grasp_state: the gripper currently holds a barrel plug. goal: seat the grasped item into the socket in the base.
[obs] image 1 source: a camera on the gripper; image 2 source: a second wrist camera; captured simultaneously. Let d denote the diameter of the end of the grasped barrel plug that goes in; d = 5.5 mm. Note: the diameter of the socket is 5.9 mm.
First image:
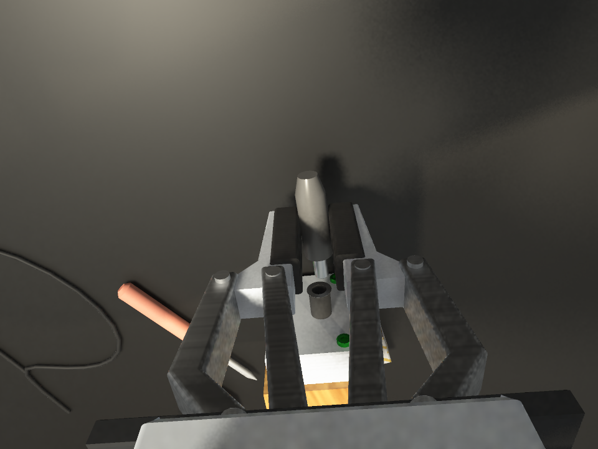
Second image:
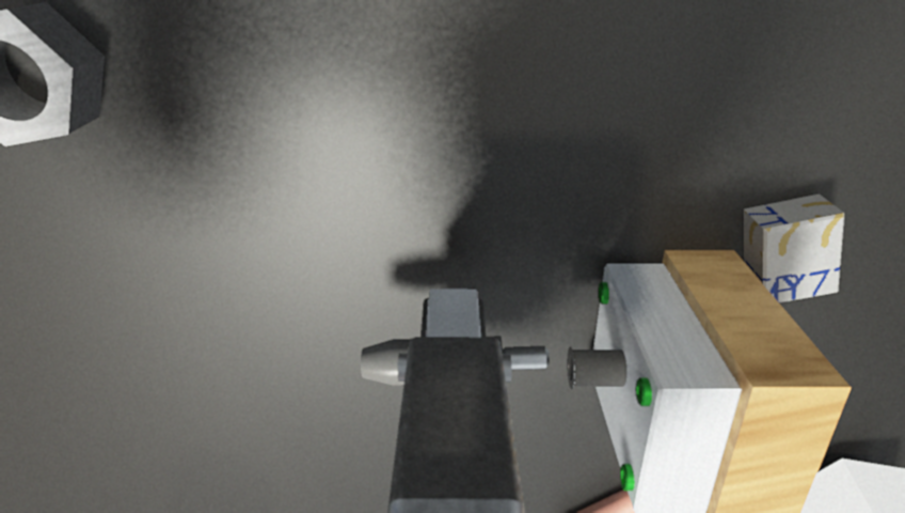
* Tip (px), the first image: [322, 275]
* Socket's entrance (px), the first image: [319, 289]
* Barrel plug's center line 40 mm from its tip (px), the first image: [308, 185]
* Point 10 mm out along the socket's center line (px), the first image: [317, 269]
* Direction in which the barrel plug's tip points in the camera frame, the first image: [0.14, 0.85, 0.50]
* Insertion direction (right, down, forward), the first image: [0.10, 0.86, 0.51]
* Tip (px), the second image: [548, 357]
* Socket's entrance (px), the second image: [570, 367]
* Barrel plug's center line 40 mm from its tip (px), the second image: [379, 362]
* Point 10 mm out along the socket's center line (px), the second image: [528, 367]
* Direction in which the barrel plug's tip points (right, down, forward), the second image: [1.00, -0.03, -0.02]
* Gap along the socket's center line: 5 mm
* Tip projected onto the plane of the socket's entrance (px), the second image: [570, 357]
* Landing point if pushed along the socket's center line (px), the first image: [323, 286]
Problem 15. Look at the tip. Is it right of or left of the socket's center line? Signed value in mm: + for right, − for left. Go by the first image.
+2
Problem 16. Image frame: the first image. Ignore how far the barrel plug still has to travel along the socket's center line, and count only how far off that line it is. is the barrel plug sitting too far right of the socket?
yes
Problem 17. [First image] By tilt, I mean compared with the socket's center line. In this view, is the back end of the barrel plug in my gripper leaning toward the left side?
Yes
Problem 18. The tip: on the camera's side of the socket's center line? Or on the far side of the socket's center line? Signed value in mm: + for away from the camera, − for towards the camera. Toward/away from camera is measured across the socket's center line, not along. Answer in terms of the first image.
+2
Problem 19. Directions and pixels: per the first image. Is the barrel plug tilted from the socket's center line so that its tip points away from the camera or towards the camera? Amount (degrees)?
Towards, 0.1°
